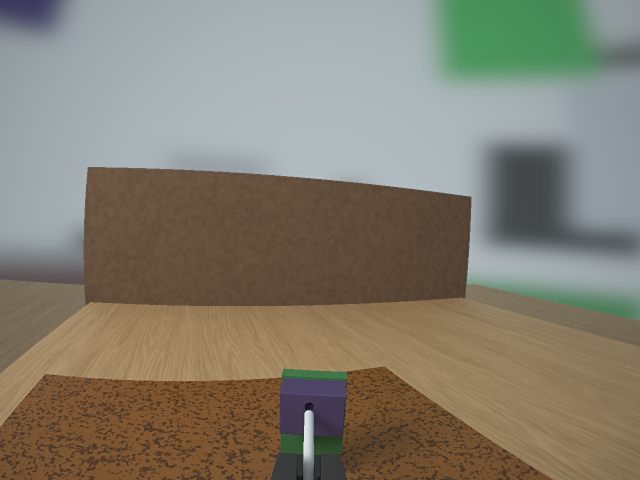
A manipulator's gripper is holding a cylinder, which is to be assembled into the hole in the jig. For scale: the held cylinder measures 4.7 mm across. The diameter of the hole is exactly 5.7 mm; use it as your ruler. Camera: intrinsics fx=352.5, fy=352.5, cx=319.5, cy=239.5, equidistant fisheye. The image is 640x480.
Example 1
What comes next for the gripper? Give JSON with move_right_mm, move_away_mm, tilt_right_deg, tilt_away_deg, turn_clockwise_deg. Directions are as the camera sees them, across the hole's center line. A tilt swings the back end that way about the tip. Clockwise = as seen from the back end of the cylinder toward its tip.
{"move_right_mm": -0.1, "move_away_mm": -2.8, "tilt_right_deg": -2, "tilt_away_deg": 0, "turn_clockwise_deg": 0}
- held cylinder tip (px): [308, 413]
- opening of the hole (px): [309, 406]
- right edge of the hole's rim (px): [314, 407]
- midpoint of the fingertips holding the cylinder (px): [308, 470]
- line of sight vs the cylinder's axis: 30 deg
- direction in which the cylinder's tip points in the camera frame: [-0.02, -0.04, 1.00]
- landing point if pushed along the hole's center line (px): [309, 411]
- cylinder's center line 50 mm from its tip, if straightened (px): [303, 470]
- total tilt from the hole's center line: 2 deg
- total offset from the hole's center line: 2.8 mm
